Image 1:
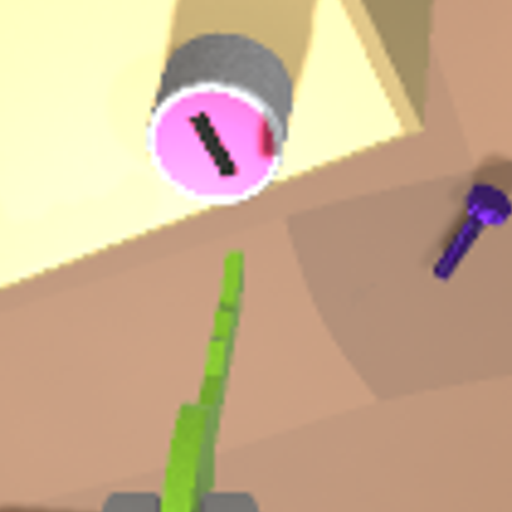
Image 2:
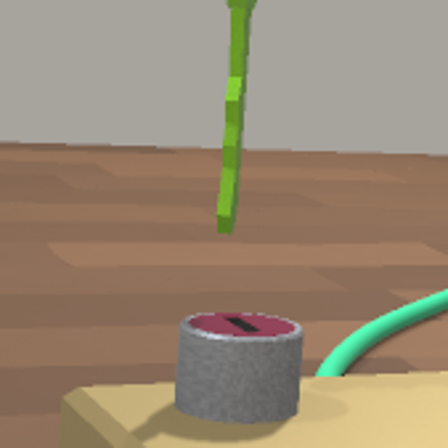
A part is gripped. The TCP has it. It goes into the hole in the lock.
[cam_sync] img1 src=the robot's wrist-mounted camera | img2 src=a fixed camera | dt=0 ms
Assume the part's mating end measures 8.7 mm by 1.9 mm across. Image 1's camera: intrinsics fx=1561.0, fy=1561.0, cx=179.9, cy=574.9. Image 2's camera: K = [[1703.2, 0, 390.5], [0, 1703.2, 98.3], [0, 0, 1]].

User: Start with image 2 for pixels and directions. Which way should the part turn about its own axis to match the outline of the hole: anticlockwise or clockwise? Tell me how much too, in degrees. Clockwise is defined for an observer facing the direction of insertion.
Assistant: anticlockwise, 29°

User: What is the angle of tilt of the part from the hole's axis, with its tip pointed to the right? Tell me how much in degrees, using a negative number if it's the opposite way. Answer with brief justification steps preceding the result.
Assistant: Tip at (225, 232)
30 mm back along its center line: (240, 20)
If it were straight, that would be at (240, 20)
The difference has a component of 0.0 px to the left
At about 7.16 px/mm, that's 0.0 / 7.16 = 0.0 mm
Its tail end leans asin(0.0 / 30) = 0° that way
Answer: 0

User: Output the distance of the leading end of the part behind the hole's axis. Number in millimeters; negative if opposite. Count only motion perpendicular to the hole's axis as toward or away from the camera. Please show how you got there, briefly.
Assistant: Image 2: tip at (225, 232), hole at (242, 324)
Image 1: tip at (236, 265), hole at (214, 146)
Let g be the gap along the axis, d the offset away from image 2's camera, and s the offset to the right in image 2
s ≈ -3.2 mm
In image 2 it looks 12.8 mm out along the axis: 0.98 g + 0.21 d = 12.8
In image 1 it looks 12.8 mm out along the axis: 0.55 g + 0.8 d + 0.25 s = 12.8
Solving: g = 11.0 mm, d = 9.4 mm
Answer: +9.4

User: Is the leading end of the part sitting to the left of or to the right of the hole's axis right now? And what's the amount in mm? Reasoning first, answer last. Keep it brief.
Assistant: Tip at (225, 232), hole at (242, 324)
Gap along the axis ≈ 11.1 mm
Pushed straight in, it lands at (220, 309)
Its miss has a component of 22.9 px to the left
Scale that way ≈ 7.2 px/mm
Offset = 22.9 / 7.2 = 3.2 mm
Answer: left, 3.2 mm

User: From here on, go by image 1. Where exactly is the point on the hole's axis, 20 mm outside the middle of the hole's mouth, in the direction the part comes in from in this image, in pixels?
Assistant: (191, 244)

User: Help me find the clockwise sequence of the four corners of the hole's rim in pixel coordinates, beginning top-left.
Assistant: (187, 118), (205, 111), (240, 172), (223, 179)

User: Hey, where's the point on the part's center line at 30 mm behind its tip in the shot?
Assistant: (203, 433)

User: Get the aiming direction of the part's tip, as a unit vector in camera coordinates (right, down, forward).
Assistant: [0.14, -0.73, 0.66]

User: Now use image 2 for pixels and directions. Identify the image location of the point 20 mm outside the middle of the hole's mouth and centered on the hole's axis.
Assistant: (252, 180)

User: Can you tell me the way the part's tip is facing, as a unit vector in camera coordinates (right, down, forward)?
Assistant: [-0.08, 0.99, 0.07]

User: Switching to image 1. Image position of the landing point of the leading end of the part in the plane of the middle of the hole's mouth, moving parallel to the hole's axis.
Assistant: (247, 211)
